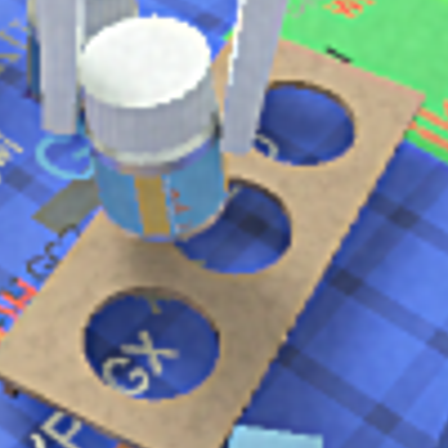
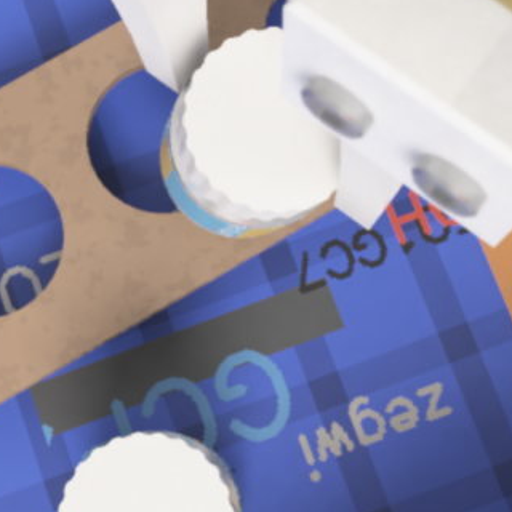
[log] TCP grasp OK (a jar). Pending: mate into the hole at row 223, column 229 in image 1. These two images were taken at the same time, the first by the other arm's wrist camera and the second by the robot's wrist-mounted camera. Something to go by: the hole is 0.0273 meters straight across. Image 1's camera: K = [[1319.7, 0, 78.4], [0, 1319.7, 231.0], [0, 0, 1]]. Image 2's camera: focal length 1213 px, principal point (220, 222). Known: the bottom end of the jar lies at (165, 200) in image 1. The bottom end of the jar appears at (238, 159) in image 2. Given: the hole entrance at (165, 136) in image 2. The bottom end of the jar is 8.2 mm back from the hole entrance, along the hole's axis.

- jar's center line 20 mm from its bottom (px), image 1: (154, 131)
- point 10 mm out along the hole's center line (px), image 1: (235, 192)
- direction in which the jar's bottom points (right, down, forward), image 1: [0.16, 0.65, 0.74]
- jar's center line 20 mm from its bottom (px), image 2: (256, 140)
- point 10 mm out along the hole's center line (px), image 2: (160, 120)
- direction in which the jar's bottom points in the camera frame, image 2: [-0.11, 0.09, 0.99]
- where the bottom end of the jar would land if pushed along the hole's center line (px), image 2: (239, 171)
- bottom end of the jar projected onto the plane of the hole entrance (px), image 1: (162, 225)

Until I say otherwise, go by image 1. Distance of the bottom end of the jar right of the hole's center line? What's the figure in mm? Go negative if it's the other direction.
-13.9

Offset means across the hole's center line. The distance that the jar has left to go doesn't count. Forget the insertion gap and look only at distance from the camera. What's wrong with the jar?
Too close to the camera.

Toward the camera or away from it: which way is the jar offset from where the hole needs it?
Toward

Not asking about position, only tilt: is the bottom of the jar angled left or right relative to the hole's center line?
right

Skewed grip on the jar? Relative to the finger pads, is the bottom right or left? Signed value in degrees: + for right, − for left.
11
